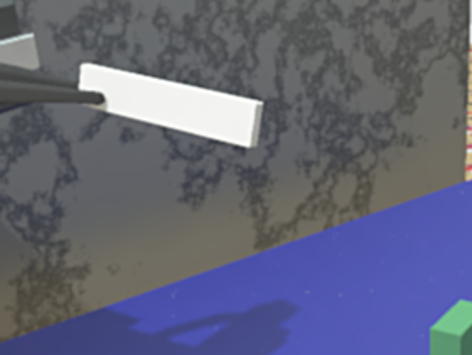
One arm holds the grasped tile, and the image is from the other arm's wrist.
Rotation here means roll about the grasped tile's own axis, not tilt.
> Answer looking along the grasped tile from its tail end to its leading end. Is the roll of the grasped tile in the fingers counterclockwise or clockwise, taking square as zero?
counterclockwise
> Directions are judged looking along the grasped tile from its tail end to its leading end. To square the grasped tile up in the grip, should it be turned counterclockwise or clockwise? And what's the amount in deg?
clockwise, 15°
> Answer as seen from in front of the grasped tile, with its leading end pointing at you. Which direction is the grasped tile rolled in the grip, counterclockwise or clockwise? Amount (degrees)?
clockwise, 15°
